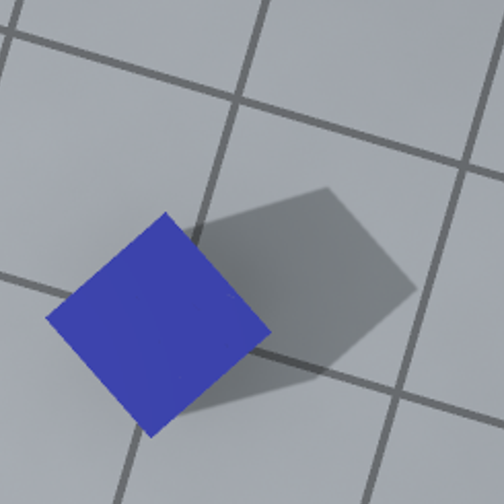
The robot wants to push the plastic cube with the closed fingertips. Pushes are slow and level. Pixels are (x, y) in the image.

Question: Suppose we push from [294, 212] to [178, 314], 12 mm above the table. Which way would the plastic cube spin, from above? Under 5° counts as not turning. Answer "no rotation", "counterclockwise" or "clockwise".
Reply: no rotation
